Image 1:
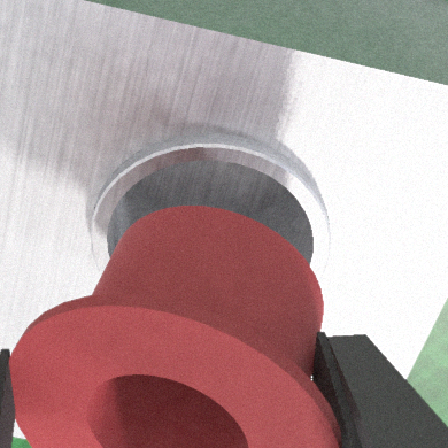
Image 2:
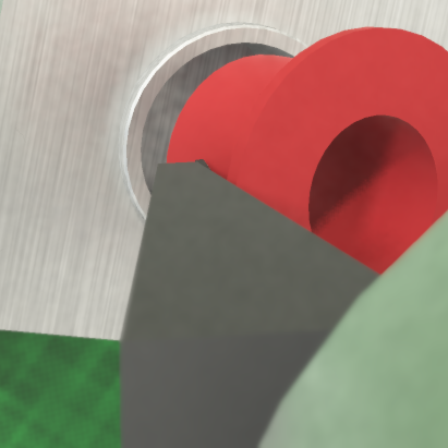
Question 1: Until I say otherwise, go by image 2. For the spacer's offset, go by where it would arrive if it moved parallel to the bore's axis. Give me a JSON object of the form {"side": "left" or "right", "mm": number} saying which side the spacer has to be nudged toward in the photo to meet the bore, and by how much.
{"side": "right", "mm": 1.2}
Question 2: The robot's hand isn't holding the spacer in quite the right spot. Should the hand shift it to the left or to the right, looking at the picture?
It should shift it to the right.
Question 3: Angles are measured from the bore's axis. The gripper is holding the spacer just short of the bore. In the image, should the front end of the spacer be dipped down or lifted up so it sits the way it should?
up
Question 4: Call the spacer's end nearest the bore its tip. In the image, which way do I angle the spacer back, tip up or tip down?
Tip up
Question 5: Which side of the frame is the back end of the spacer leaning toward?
Right
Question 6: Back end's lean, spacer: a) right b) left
a
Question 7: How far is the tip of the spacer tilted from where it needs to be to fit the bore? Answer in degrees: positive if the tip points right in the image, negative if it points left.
-13°
